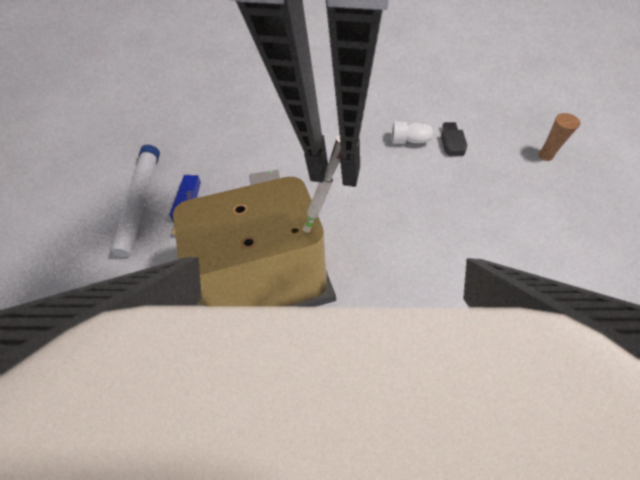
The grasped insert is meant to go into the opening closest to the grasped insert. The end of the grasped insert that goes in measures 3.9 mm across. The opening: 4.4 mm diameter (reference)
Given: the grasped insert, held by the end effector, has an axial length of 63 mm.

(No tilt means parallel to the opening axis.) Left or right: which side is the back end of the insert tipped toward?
Right
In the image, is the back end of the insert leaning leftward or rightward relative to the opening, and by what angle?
Rightward, 21°
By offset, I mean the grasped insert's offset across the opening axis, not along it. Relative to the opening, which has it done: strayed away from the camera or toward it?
toward
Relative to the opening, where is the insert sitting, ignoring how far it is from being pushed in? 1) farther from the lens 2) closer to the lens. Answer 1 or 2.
2
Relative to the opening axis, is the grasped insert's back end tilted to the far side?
yes
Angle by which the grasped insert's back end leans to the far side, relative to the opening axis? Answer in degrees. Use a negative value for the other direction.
3
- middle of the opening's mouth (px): (294, 230)
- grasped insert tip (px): (306, 230)
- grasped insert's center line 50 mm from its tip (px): (334, 161)
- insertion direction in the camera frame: [0.03, 0.62, 0.78]
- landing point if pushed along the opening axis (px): (306, 231)
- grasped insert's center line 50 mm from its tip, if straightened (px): (298, 164)
